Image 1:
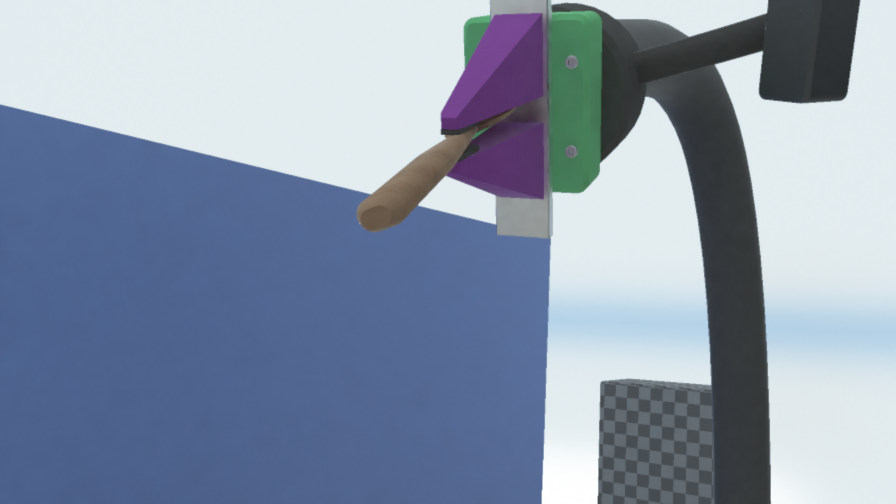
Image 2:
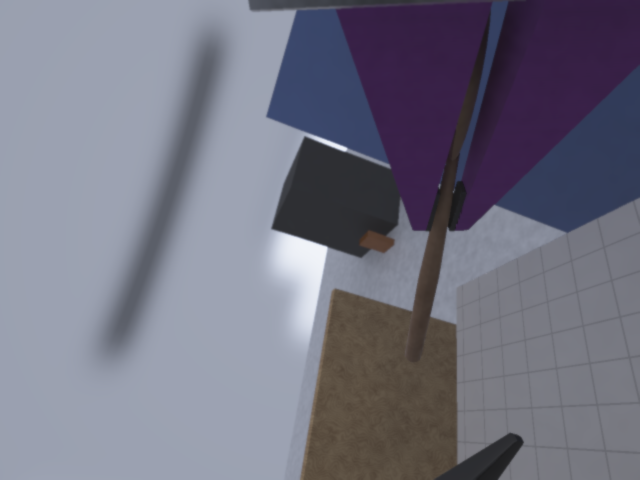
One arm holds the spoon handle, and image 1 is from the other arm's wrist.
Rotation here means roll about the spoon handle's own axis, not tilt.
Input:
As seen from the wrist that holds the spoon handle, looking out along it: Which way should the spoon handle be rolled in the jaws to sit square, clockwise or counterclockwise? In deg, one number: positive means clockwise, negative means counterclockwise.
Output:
-20.7
